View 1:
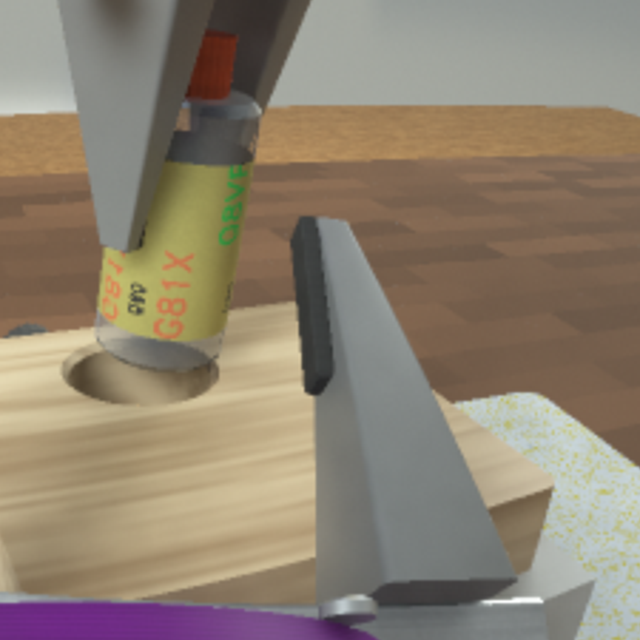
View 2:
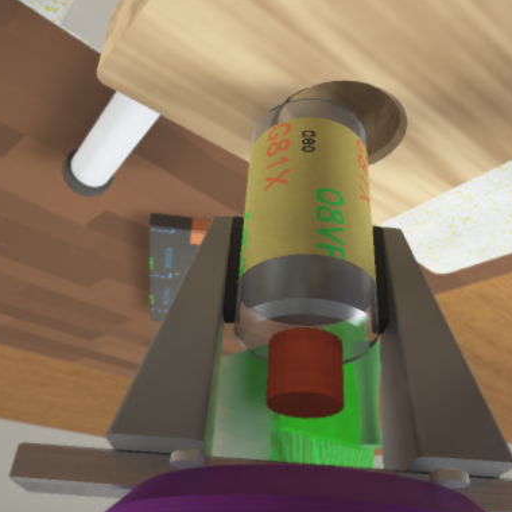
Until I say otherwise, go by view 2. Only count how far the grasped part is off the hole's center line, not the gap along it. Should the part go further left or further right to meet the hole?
right
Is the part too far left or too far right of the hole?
left
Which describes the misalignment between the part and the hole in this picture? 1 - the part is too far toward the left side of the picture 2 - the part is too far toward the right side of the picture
1
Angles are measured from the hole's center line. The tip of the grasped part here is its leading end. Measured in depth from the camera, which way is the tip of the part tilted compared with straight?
Away from the camera
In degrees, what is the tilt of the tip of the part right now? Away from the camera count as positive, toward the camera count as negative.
+6.5°
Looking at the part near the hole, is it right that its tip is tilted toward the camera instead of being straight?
No
